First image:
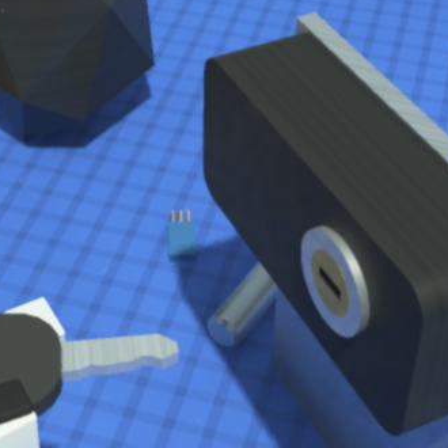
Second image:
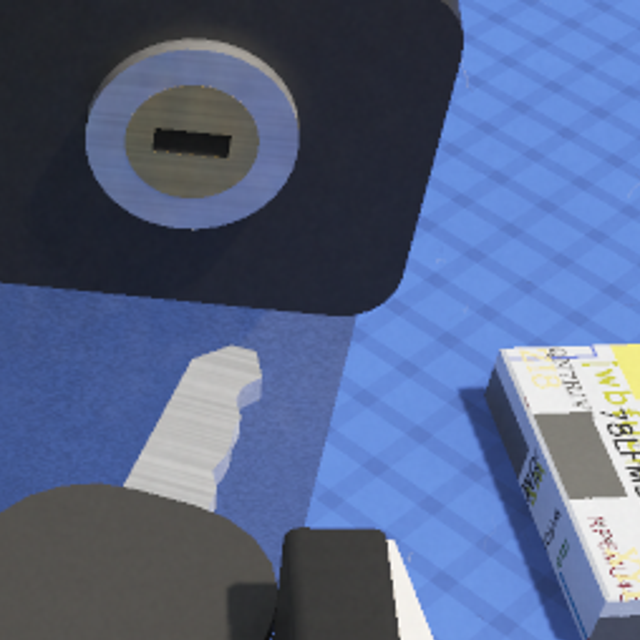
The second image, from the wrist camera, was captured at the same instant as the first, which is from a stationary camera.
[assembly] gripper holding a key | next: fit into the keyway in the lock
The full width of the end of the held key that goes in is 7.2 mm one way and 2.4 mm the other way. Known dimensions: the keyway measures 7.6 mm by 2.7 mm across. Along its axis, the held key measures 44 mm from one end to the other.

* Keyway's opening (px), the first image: [329, 282]
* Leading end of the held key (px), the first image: [177, 351]
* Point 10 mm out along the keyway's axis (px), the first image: [282, 299]
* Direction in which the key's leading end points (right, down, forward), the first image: [1.00, -0.08, 0.04]
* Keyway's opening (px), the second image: [191, 143]
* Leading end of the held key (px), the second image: [242, 359]
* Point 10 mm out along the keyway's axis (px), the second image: [189, 205]
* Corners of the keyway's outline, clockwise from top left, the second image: [155, 127], [231, 135], [228, 158], [152, 150]
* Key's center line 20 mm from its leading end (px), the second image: [164, 511]
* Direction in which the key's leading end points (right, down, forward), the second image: [0.36, -0.69, 0.63]
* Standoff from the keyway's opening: 33 mm
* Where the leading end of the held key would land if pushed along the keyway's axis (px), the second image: [243, 131]
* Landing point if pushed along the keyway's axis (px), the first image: [344, 293]
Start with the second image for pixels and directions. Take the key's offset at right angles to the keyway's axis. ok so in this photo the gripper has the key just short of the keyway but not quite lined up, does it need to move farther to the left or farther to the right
farther to the left
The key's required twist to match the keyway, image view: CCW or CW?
CW
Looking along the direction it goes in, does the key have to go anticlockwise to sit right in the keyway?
No
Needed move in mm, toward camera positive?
-1 mm
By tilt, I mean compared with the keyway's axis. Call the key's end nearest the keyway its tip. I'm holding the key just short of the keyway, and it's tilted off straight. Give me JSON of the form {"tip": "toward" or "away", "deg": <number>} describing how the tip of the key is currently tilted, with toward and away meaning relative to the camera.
{"tip": "away", "deg": 2}
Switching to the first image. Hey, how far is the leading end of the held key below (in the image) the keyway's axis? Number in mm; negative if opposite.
3
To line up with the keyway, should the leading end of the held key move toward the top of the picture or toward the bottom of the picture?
Up
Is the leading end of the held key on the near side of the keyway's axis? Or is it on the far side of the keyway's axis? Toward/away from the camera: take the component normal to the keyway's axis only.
Near side
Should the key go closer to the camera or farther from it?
Farther
